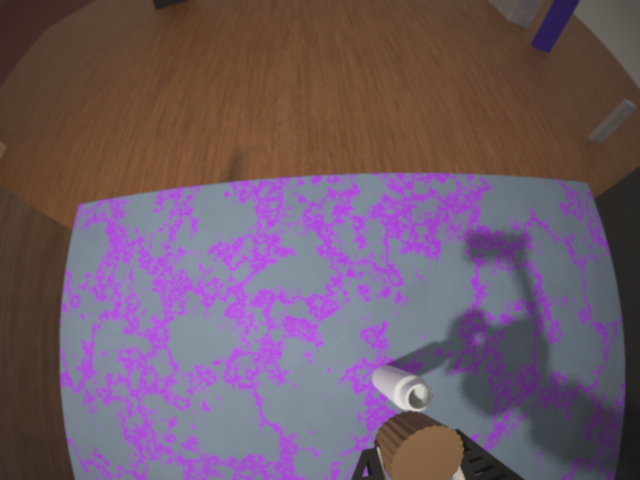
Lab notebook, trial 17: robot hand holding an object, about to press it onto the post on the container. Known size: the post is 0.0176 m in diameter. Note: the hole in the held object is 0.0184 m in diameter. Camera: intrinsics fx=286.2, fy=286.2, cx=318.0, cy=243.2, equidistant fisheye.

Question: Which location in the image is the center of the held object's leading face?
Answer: (405, 440)
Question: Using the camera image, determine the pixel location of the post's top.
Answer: (419, 397)
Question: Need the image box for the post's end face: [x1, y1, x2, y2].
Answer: [405, 383, 433, 411]
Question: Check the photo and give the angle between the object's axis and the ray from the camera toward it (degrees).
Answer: 29
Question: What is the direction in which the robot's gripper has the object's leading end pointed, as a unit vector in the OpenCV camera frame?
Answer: [-0.06, 0.32, 0.95]
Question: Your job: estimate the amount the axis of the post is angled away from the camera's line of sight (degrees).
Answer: 23
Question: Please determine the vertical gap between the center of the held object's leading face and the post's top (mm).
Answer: 67.5
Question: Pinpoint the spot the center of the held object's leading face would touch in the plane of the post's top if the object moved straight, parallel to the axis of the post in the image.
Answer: (373, 402)
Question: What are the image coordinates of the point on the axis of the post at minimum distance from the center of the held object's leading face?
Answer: (475, 427)
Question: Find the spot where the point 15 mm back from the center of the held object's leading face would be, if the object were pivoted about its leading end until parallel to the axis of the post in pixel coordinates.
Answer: (418, 455)
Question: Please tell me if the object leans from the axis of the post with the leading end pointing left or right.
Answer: Left
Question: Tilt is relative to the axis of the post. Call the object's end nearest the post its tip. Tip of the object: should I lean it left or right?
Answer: Right.
